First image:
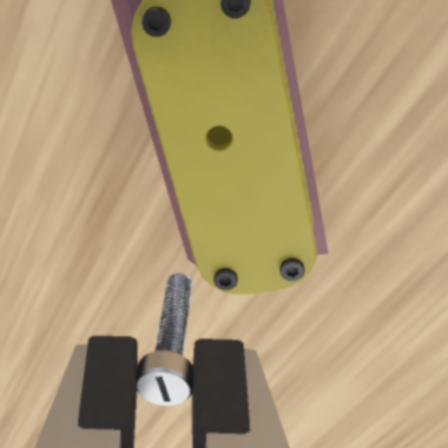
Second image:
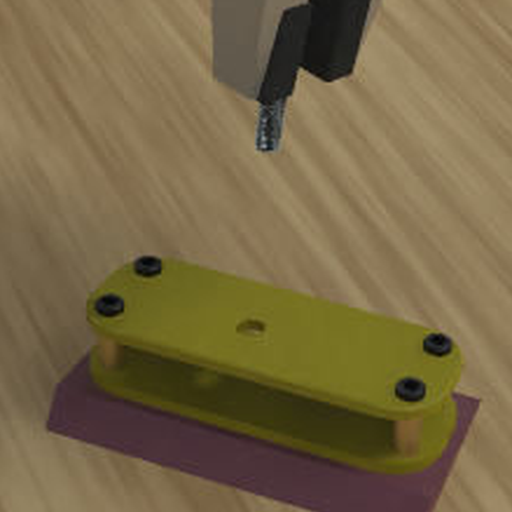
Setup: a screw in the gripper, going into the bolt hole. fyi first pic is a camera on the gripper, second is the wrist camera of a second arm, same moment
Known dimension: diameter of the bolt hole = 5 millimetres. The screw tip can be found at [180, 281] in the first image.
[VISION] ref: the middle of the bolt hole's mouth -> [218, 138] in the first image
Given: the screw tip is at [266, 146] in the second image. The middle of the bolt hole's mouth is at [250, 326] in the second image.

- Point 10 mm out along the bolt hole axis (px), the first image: [215, 162]
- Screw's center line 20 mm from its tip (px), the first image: [163, 388]
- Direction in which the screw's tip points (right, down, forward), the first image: [0.14, -0.65, 0.75]
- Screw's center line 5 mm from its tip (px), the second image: [270, 118]
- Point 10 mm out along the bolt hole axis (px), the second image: [250, 278]
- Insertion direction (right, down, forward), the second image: [-0.08, 0.80, 0.60]
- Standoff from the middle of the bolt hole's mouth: 38.3 mm
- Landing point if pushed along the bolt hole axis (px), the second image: [263, 349]
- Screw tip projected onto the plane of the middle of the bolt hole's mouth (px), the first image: [199, 165]
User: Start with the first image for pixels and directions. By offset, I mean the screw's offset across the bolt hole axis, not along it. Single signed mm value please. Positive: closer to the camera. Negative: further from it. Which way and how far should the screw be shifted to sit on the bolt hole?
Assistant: 6.3
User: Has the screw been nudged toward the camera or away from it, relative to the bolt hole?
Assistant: Away from it
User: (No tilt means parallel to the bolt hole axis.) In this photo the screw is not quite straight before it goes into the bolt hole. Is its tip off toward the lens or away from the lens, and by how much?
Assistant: Toward the lens, 8.2°
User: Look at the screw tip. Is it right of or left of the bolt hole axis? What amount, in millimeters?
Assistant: Left, 2.9 mm
